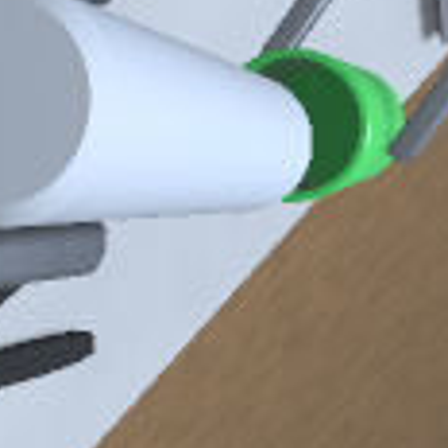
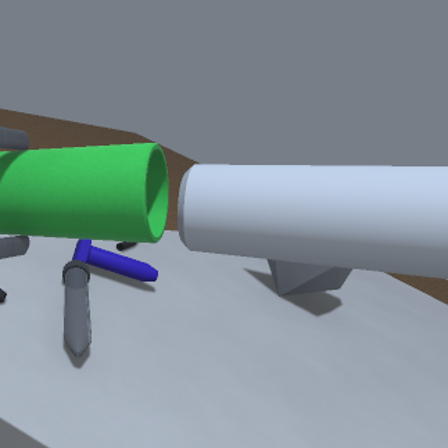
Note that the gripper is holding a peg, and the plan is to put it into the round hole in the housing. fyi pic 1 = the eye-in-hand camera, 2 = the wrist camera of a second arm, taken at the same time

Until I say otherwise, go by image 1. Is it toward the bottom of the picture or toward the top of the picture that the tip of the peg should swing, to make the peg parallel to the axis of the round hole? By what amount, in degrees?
3 degrees up
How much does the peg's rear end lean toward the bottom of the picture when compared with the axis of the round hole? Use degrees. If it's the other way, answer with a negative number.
-3
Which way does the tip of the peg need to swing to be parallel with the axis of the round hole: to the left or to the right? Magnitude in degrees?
1 degree left
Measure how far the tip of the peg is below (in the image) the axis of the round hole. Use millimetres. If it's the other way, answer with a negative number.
2
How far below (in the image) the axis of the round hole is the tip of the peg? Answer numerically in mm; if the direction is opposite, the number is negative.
2
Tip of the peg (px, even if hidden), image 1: [245, 142]
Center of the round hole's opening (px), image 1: [290, 124]
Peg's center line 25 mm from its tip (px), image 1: [199, 134]
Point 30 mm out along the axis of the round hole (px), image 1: [248, 125]
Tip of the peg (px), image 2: [186, 207]
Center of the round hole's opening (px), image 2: [157, 192]
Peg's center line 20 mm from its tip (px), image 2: [299, 213]
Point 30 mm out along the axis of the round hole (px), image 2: [337, 192]
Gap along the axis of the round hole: 5 mm
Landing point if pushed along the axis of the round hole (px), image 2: [163, 206]
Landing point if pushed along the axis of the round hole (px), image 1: [252, 142]
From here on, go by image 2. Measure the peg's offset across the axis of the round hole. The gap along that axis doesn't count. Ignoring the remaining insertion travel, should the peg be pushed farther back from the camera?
No.
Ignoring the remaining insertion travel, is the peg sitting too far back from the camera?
Yes.
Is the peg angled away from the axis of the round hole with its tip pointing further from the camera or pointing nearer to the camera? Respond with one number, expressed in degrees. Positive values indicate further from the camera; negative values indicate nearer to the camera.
2
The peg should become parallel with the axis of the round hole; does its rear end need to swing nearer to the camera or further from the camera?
Further
